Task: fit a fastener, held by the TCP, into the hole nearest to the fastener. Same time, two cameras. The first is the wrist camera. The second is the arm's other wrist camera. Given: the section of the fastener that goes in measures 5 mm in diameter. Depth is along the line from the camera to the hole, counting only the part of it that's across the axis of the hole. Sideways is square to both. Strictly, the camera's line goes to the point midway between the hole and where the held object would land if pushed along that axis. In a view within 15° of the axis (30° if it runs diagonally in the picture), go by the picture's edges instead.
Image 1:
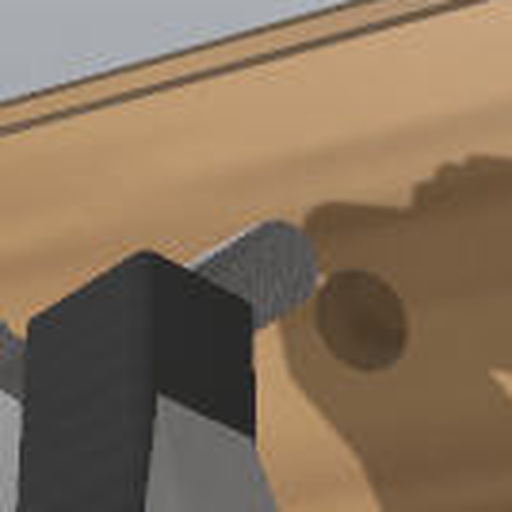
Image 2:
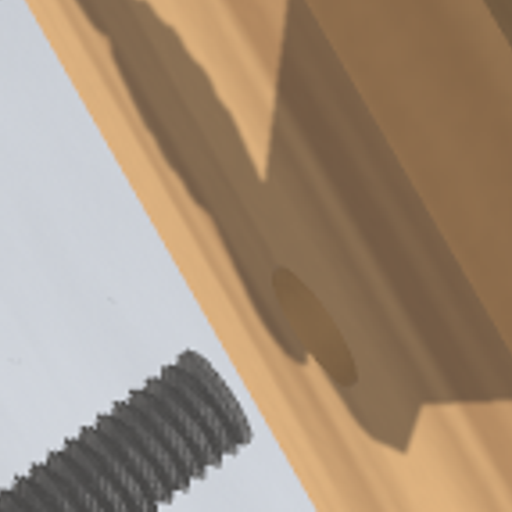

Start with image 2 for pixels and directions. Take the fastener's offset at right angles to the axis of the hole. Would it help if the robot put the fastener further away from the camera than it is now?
No
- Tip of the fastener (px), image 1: (282, 260)
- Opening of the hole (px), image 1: (360, 320)
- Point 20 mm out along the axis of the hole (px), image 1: (181, 455)
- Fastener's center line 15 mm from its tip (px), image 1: (134, 352)
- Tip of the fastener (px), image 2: (220, 394)
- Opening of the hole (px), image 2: (313, 326)
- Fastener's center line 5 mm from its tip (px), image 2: (130, 462)
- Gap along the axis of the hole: 3.8 mm
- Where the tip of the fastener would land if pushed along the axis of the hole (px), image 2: (288, 346)
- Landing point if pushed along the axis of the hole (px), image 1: (314, 239)
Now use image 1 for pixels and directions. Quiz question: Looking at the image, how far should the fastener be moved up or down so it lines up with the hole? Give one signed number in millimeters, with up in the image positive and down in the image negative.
-5.1 mm
